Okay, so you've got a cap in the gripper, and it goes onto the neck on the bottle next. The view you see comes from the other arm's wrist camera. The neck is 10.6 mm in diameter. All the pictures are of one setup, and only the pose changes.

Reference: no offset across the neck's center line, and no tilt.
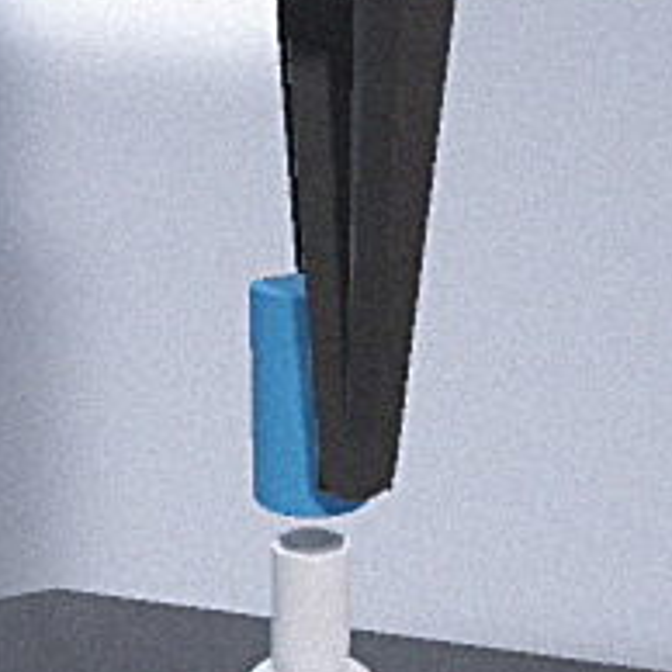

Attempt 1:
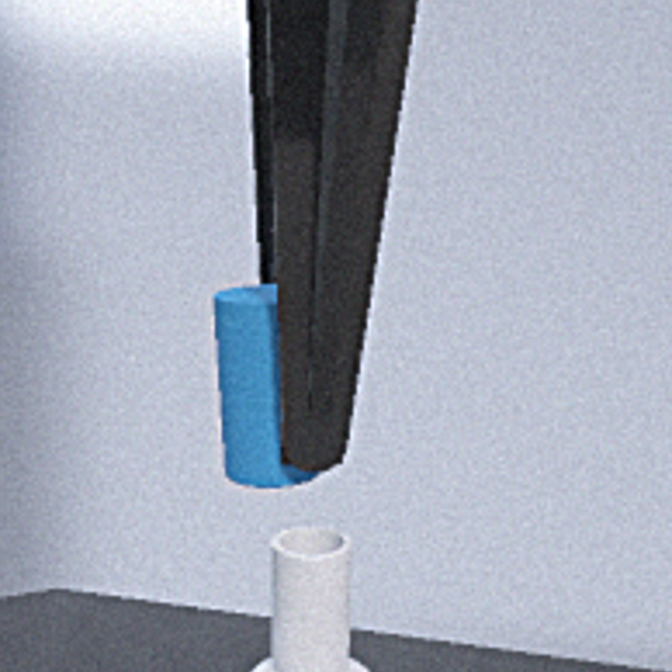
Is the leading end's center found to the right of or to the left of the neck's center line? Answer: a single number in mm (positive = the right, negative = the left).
-5
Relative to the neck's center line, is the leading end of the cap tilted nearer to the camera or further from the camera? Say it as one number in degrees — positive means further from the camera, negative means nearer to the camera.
-1

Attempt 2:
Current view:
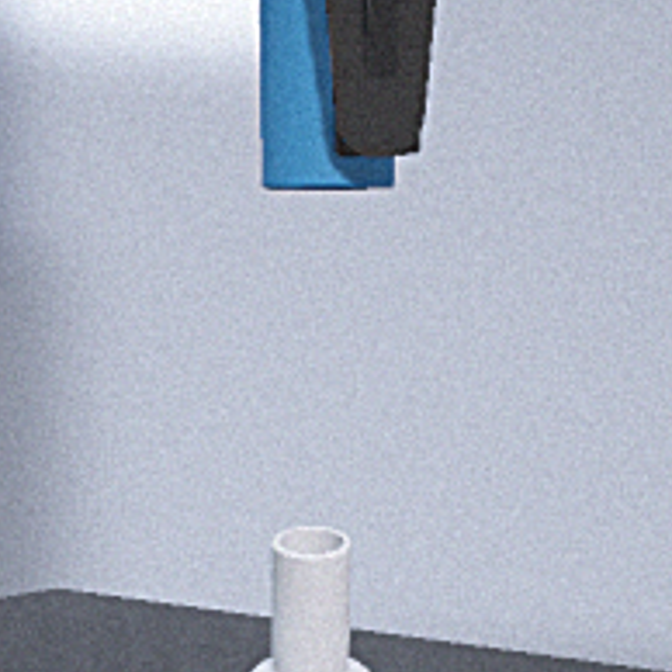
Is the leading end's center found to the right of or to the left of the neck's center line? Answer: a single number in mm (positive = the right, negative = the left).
2
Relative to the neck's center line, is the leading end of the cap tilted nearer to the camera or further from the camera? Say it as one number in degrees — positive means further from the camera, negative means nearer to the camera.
-7

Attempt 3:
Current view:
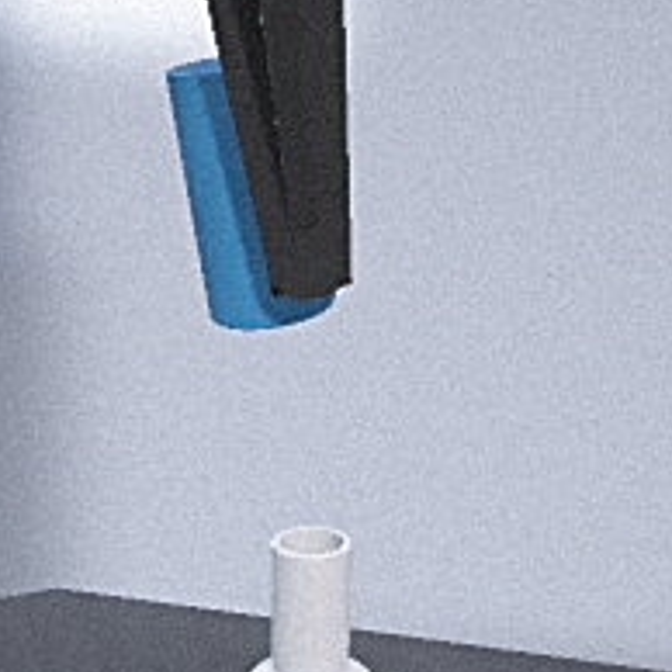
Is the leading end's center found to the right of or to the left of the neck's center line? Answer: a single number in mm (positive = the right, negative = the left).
-5
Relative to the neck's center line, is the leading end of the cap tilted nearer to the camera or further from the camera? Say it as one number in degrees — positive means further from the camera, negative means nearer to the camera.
7

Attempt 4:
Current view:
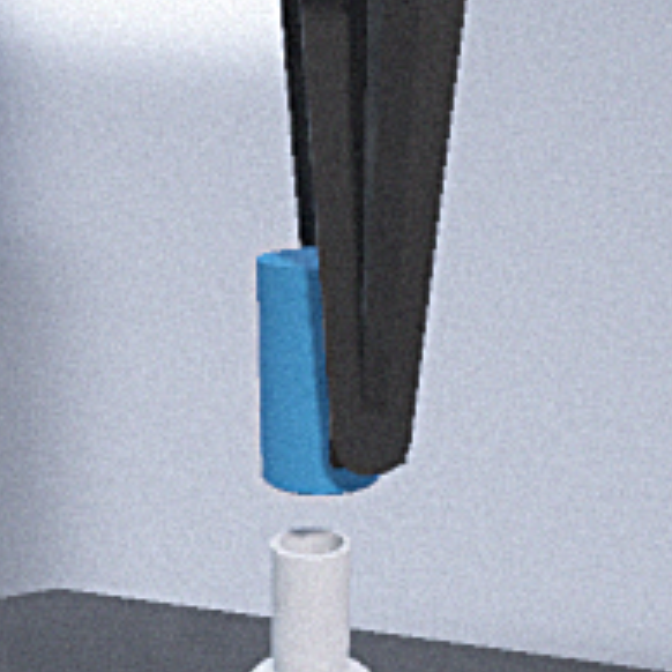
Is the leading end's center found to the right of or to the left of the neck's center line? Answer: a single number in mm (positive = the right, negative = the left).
1
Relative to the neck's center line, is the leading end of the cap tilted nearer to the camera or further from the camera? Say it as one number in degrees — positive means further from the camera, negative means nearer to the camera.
0

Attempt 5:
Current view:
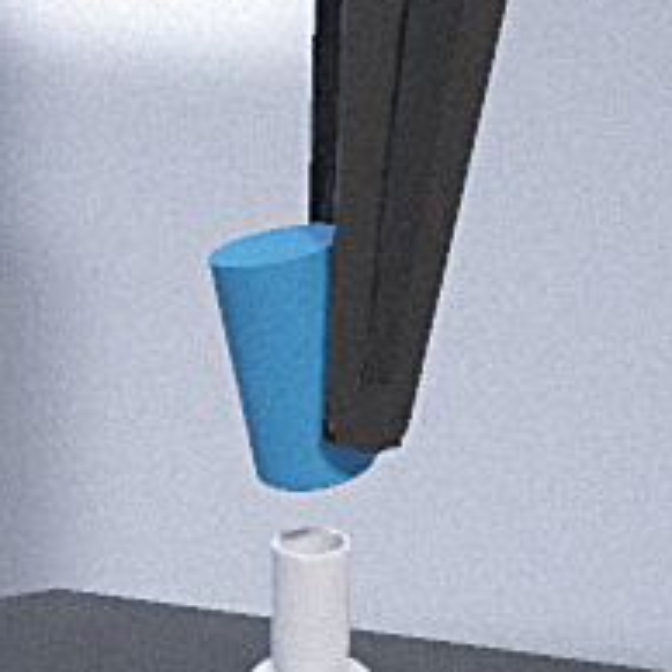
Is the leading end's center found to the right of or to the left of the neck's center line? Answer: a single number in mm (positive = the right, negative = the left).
1
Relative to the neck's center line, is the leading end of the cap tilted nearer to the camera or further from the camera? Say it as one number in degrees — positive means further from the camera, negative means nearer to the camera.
6

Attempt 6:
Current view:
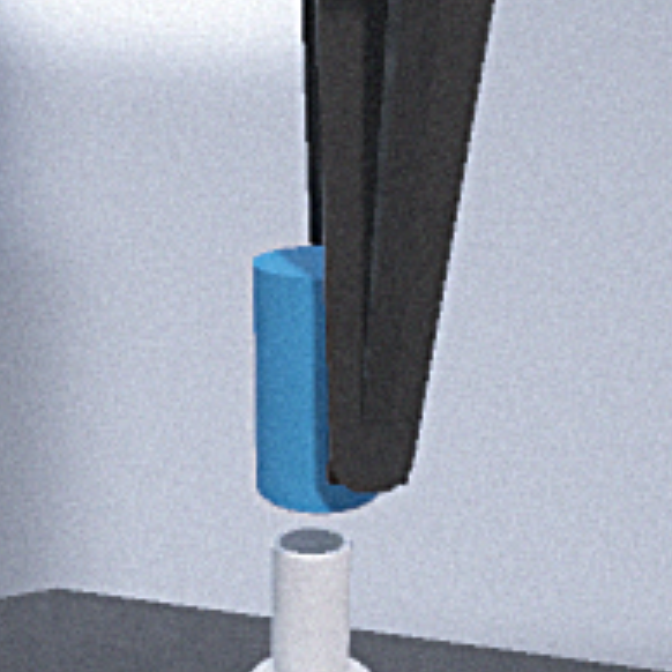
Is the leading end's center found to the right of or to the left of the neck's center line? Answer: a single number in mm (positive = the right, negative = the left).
1
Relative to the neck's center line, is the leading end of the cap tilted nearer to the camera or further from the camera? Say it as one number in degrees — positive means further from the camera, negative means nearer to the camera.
4
